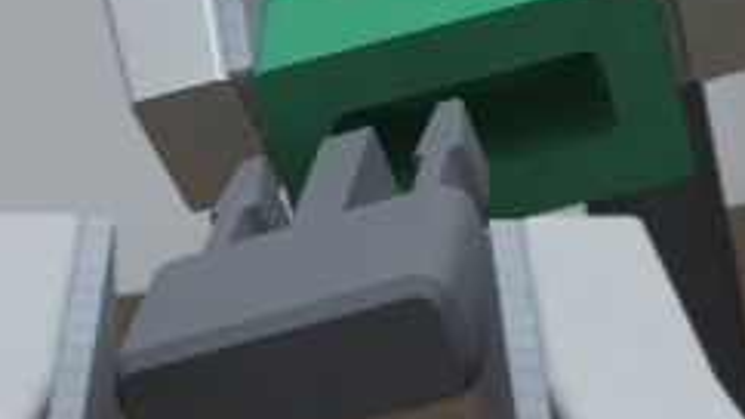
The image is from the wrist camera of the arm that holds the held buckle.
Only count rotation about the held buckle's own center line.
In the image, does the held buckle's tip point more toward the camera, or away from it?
Away

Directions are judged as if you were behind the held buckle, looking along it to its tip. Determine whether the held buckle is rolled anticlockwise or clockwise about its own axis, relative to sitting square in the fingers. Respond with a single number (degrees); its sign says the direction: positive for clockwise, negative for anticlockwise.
-22.6
